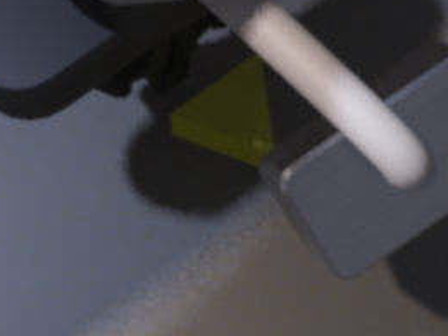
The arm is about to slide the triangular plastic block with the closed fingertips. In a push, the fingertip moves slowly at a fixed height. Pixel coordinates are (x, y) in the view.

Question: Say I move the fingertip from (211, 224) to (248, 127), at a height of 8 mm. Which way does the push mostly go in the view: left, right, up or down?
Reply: up

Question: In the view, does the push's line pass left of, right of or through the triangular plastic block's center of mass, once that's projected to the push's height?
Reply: Right of it

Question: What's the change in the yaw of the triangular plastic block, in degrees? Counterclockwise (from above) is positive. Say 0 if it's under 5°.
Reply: 58
